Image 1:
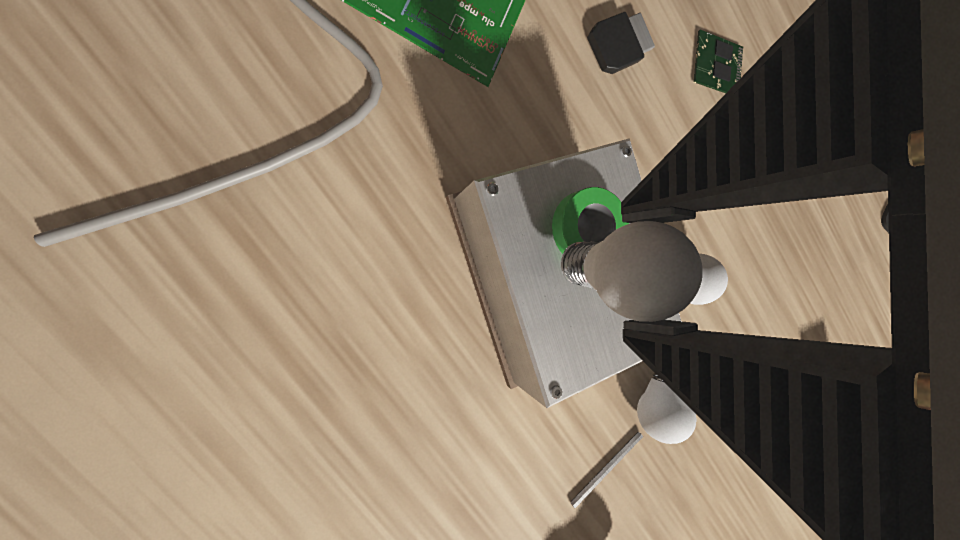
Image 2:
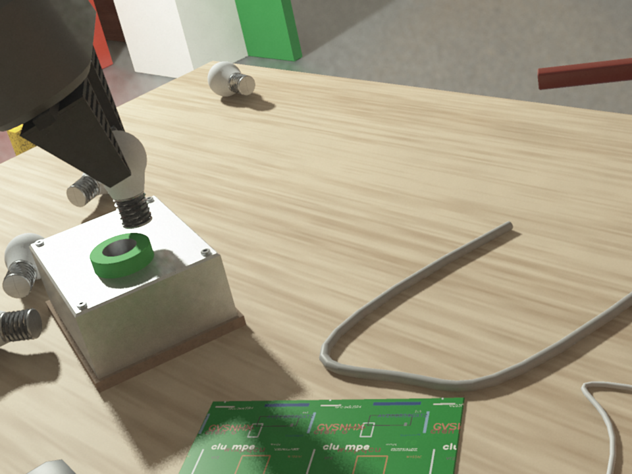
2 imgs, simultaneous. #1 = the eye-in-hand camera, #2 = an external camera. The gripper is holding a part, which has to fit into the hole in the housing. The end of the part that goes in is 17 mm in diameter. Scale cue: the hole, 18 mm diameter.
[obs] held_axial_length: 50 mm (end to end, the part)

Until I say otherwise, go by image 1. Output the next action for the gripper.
Swing the part's back end 5° toward the top of the picture, pivoting on its leading end. Shift the part 13.7 mm toward the top of the picture and 12.9 mm to the far side. Then push it straight in.
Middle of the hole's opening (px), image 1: [597, 225]
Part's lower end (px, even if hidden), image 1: [578, 263]
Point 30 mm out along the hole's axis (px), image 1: [651, 213]
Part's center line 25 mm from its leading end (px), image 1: [620, 268]
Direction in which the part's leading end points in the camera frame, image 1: [-0.30, -0.08, 0.95]
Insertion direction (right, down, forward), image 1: [-0.29, 0.02, 0.96]
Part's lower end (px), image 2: [137, 223]
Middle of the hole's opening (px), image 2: [119, 247]
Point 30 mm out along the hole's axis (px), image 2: [101, 195]
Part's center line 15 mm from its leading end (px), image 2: [129, 196]
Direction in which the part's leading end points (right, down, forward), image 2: [0.22, 0.90, 0.38]
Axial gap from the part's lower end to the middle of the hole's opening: 3.7 mm
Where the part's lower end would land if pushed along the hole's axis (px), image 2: [139, 229]
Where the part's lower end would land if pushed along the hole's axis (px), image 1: [573, 263]
